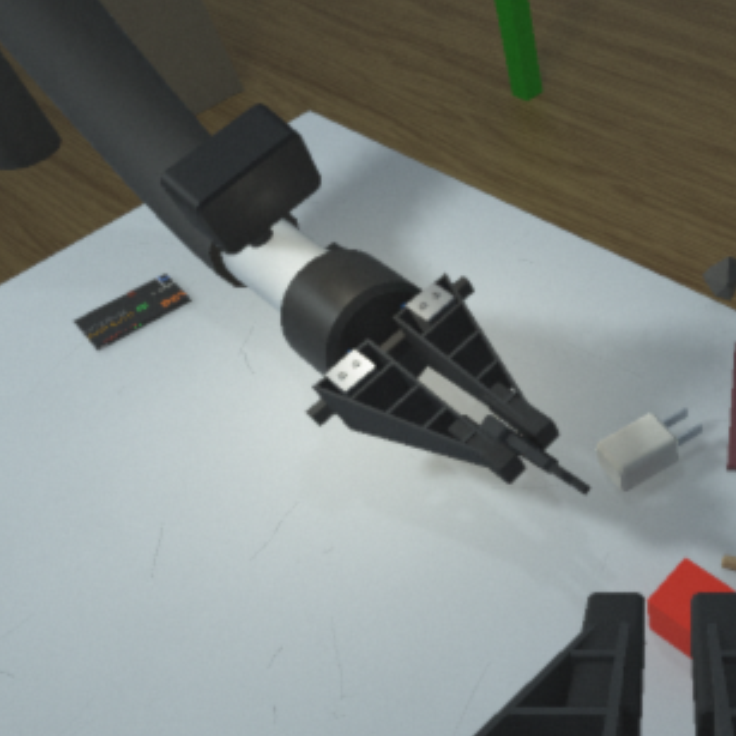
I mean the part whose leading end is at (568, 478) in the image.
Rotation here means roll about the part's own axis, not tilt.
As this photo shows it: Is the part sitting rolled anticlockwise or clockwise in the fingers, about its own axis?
Anticlockwise
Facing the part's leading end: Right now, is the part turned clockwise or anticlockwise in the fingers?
Anticlockwise
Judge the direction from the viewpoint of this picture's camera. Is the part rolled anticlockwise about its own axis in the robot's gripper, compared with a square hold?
Yes
